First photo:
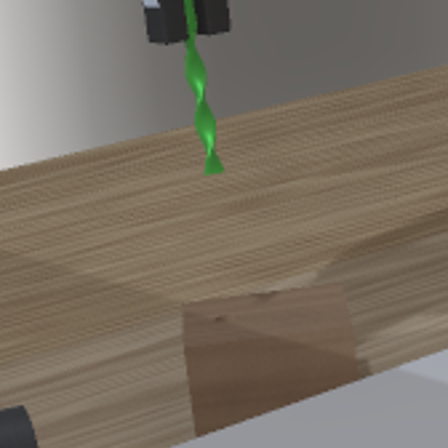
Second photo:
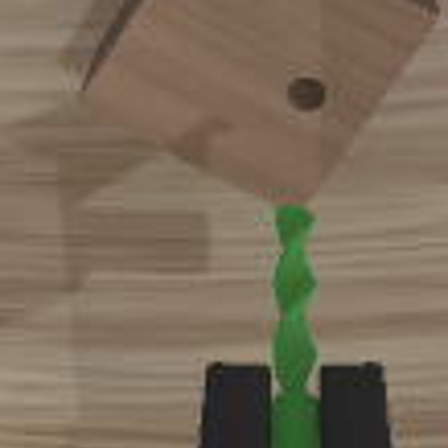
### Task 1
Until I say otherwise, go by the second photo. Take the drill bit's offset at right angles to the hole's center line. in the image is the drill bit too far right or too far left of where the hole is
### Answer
too far left

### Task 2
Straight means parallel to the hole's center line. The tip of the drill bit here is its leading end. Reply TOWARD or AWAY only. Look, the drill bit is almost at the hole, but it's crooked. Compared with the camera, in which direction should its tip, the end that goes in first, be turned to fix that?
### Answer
AWAY

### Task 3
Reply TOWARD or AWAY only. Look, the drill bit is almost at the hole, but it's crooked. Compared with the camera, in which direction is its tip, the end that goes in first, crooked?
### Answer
TOWARD

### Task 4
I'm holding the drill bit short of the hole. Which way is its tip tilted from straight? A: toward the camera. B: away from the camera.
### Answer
A
